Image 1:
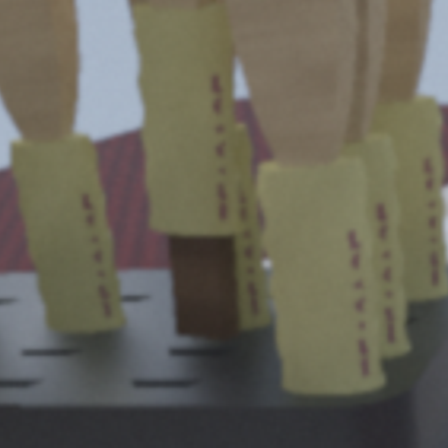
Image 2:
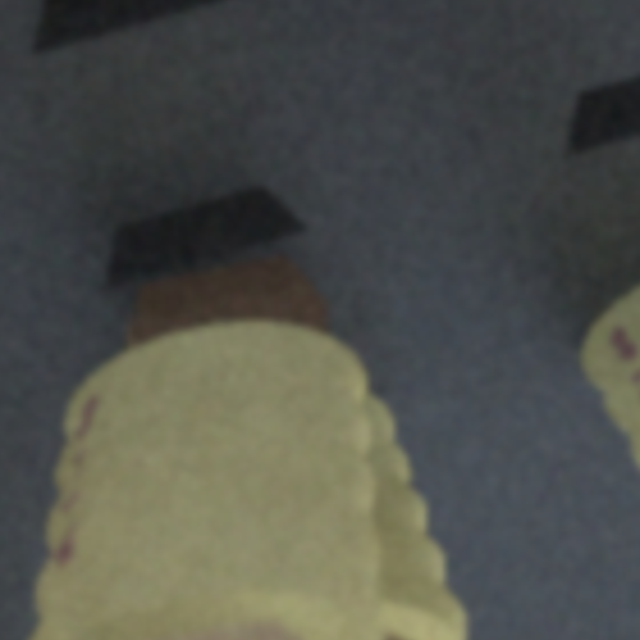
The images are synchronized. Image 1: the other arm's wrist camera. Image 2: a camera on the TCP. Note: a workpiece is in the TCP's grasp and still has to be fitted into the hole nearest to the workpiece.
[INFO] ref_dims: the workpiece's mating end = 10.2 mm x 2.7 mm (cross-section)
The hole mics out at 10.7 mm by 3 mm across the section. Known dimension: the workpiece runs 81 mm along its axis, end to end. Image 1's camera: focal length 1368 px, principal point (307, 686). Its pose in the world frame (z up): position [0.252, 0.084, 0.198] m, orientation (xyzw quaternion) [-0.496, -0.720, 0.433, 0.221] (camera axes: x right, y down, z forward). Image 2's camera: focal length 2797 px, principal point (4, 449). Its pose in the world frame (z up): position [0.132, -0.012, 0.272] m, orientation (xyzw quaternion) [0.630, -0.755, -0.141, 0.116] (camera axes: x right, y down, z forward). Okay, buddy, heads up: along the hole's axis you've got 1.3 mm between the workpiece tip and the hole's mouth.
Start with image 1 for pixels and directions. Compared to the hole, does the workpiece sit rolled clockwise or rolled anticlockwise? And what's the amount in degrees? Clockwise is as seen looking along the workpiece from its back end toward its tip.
Clockwise, 2.9 degrees

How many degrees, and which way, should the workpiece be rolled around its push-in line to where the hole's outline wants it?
2.9° counterclockwise.

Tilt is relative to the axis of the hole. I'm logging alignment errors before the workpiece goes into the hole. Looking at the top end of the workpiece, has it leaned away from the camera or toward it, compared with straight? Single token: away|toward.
toward

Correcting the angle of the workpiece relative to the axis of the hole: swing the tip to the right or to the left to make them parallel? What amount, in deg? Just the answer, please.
Right, 4.7 degrees

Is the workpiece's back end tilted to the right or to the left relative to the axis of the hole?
Right

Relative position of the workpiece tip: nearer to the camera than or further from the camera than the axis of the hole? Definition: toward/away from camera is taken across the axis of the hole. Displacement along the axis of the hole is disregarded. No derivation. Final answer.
Further

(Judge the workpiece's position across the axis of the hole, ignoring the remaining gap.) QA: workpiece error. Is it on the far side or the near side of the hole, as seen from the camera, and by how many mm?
Far side, 3 mm
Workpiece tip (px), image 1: (203, 335)
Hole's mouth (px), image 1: (198, 351)
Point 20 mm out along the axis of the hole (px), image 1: (175, 204)
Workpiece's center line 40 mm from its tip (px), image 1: (181, 22)
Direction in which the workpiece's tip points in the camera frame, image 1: [0.03, 0.84, 0.55]
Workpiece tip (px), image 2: (219, 293)
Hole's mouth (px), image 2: (198, 232)
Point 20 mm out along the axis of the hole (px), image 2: (227, 364)
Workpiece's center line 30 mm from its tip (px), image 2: (208, 543)
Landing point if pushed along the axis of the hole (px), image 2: (217, 285)
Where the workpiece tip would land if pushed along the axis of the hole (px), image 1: (204, 344)

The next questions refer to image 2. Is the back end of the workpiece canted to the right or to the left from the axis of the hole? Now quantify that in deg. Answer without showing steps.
Left, 5.0 degrees

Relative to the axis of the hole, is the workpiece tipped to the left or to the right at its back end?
Left
